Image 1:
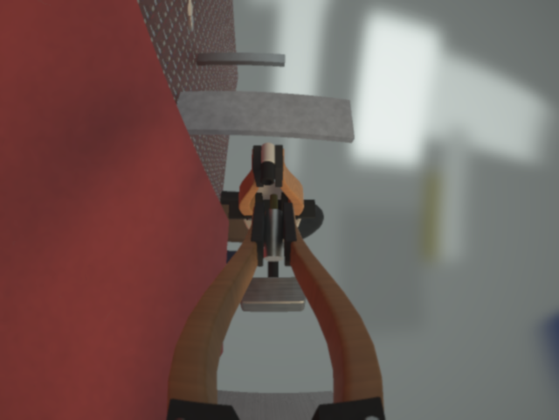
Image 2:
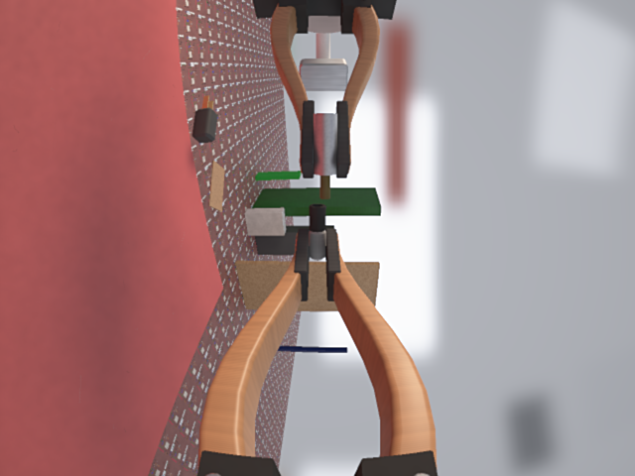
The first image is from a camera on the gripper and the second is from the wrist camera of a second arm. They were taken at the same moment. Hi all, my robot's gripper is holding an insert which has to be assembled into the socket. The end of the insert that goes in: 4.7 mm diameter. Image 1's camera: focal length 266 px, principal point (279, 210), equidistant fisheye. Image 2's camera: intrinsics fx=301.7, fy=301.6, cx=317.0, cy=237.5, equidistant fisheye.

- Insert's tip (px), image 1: (273, 195)
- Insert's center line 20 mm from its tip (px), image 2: (325, 154)
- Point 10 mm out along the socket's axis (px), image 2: (317, 185)
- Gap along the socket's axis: 5.1 mm
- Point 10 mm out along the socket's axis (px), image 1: (267, 197)
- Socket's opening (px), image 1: (267, 182)
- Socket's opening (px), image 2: (317, 205)
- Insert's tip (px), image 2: (325, 198)
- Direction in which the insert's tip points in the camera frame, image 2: [0.00, 0.93, 0.36]
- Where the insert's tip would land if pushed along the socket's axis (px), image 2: (325, 208)
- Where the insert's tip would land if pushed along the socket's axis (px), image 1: (273, 188)

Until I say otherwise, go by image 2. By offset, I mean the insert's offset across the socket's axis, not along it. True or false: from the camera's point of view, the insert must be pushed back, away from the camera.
True
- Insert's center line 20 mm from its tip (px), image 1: (273, 226)

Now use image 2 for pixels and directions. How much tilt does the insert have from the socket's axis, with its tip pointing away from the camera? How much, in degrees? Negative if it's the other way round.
1
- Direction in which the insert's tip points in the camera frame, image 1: [-0.01, -0.90, 0.44]
